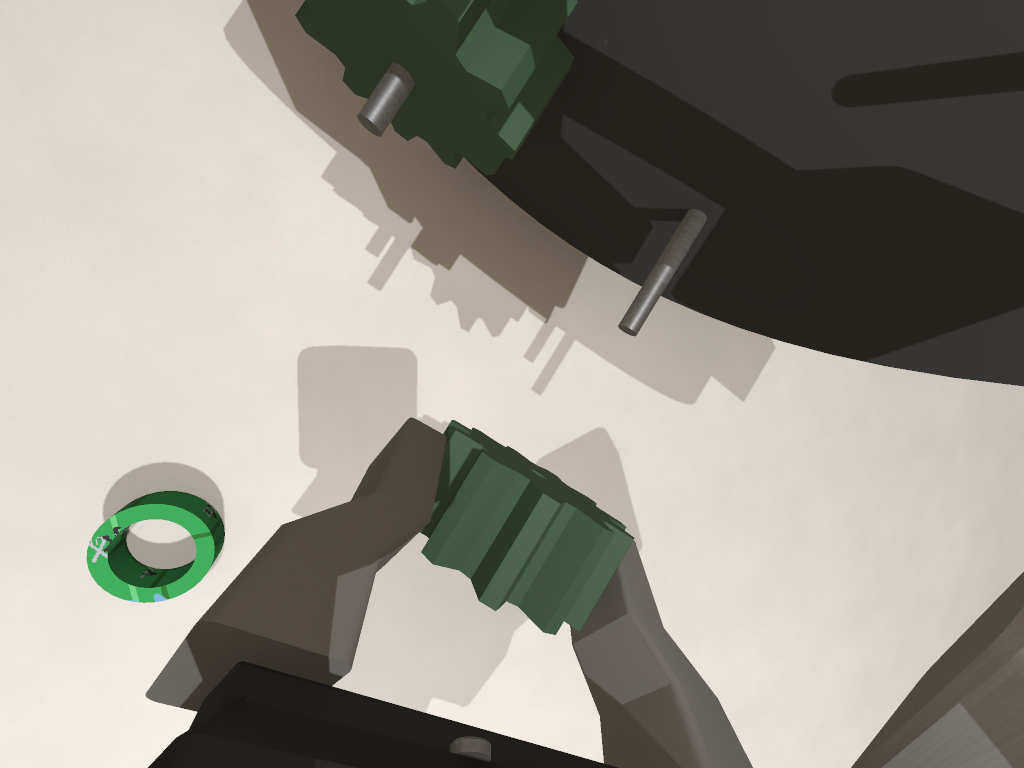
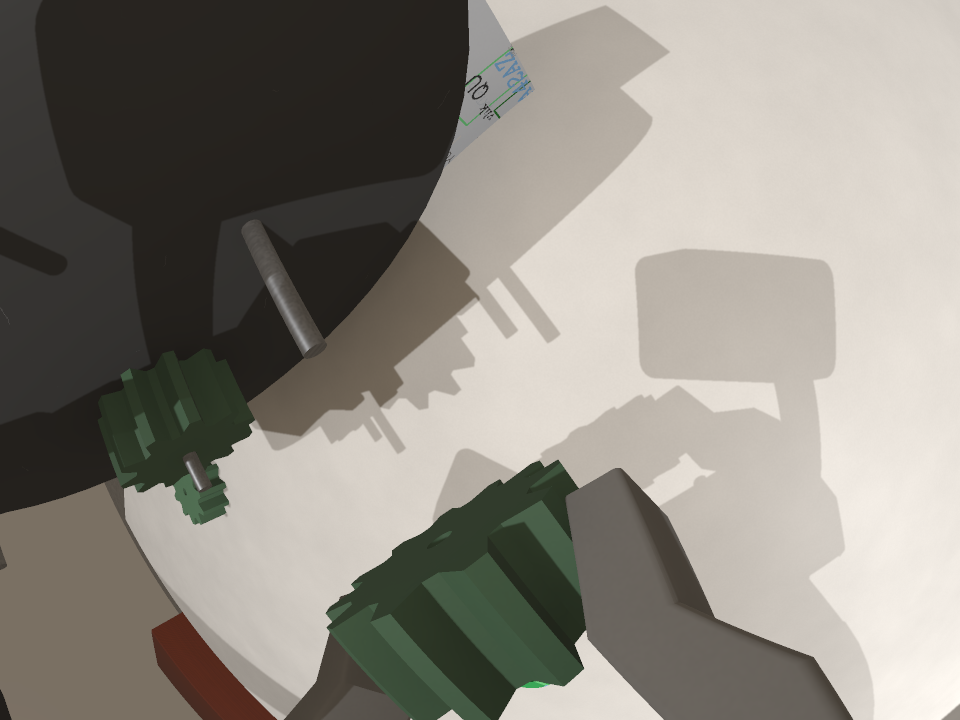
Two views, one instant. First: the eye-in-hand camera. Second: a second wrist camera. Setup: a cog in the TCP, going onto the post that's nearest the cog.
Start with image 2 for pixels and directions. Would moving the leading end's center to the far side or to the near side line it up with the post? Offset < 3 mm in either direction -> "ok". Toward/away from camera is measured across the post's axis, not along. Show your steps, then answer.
Image 2: leading end at (439, 539), post at (315, 350)
Image 1: leading end at (539, 474), post at (627, 330)
Let g be the gap along the axis, d the offset away from image 2's camera, and s the offset to the right in image 2
s ≈ 0.0 mm
In image 2 it looks 39.7 mm out along the axis: 0.93 g + 0.37 d = 39.7
In image 1 it looks 0.0 mm across the axis (right is positive): -0.94 d + 0.33 s = 0.0
Solving: g = 42.7 mm, d = 0.0 mm
Answer: ok
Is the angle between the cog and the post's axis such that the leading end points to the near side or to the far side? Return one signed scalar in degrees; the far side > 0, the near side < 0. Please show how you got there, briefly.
If it were straight, the cog would be seen about 101° from end-on
It's seen about 101° from end-on
Its back end leans 101 - 101 = 0°
Answer: 0
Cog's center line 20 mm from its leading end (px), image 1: (497, 544)
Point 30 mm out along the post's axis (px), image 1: (565, 431)
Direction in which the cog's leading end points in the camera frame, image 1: [0.52, -0.85, 0.05]
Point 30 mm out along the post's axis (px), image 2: (399, 484)
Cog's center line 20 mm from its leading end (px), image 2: (501, 617)
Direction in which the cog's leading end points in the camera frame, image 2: [-0.58, -0.81, 0.13]
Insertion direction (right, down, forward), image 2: [-0.57, -0.81, 0.13]
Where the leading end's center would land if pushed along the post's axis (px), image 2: (315, 350)
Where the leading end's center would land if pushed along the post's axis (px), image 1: (627, 330)
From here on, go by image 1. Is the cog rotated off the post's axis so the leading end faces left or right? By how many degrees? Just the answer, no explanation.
0°
